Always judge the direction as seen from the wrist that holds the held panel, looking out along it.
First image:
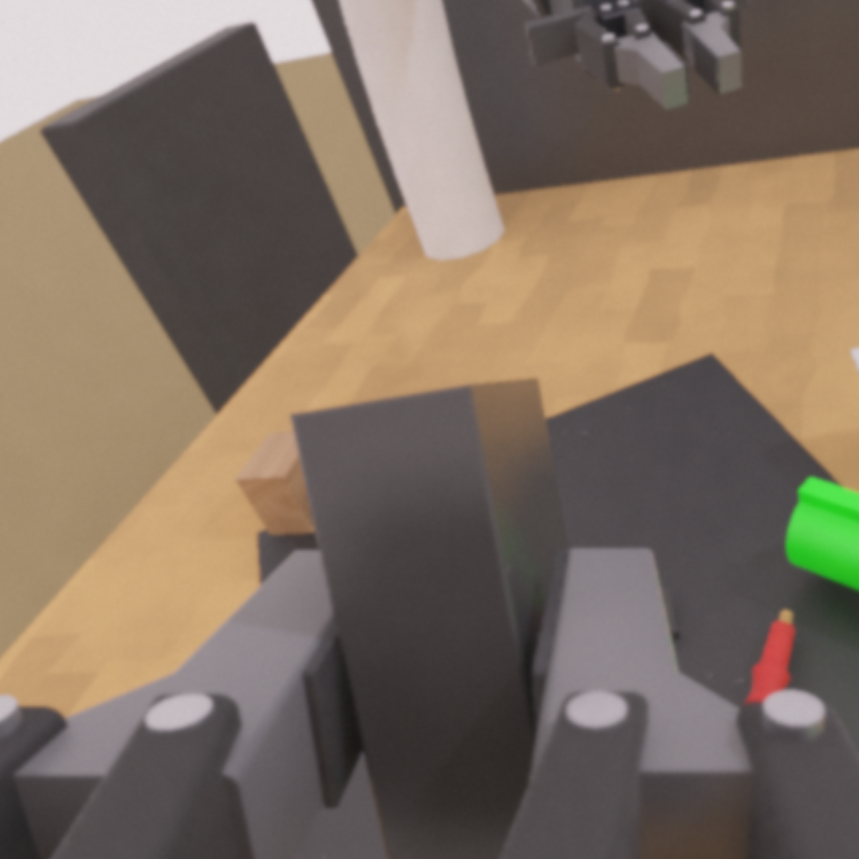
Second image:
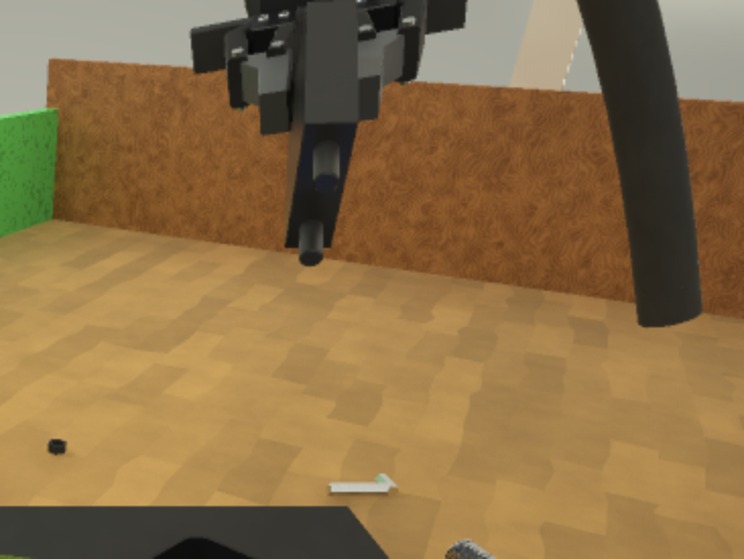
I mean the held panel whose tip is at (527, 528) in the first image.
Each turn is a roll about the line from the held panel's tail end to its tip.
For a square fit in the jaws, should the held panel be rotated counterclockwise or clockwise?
clockwise

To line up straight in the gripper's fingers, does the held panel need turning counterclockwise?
no

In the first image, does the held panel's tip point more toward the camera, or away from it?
away
